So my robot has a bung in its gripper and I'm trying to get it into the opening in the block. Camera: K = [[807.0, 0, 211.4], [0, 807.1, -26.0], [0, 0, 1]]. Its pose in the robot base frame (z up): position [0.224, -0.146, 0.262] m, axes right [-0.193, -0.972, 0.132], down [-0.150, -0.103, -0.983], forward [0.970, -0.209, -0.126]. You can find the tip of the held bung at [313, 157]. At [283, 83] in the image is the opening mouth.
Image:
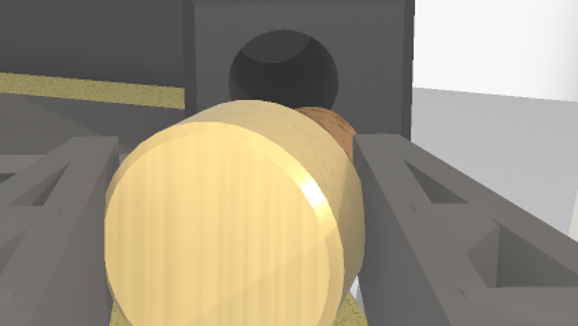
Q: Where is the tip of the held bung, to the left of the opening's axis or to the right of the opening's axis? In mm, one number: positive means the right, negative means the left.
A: 1.9
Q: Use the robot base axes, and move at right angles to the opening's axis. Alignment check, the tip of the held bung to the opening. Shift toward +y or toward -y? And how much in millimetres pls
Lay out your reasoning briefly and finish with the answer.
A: Move to the right ≈ -1.9 mm, along [-0.22, -0.91, 0.35]
Move away from the viewer ≈ -3.9 mm, along [-0.01, -0.35, -0.94]
y: -1.9 × -0.91 + -3.9 × -0.35 = 3.1 mm
Answer: 3.1 mm +y
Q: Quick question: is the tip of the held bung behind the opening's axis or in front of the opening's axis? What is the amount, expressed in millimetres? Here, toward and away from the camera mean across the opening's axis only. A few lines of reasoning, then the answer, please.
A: Tip at [313, 157], opening at [283, 83]
Gap along the axis ≈ 18.7 mm
Pushed straight in, it lands at [301, 105]
Its miss has a component of 25.1 px away from the viewer
Scale that way ≈ 6.36 px/mm
Offset = 25.1 / 6.36 = 3.9 mm
Answer: 3.9 mm behind
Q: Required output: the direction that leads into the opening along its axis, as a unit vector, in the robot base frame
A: [0.98, -0.21, 0.07]
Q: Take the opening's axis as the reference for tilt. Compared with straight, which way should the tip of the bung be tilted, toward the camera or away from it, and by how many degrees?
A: Toward the camera, 14°
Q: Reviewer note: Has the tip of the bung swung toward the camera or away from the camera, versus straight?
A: The tip has swung 14° away from the camera.
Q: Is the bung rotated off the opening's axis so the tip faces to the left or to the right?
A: Right
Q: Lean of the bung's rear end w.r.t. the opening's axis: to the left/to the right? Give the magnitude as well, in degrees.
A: 17 deg left
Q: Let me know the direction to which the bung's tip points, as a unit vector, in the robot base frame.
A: [0.84, -0.54, -0.05]
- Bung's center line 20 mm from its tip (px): [267, 201]
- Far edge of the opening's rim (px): [294, 133]
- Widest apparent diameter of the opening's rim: 111 px
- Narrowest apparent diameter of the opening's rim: 104 px
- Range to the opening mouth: 12.2 cm
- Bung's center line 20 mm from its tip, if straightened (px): [333, 238]
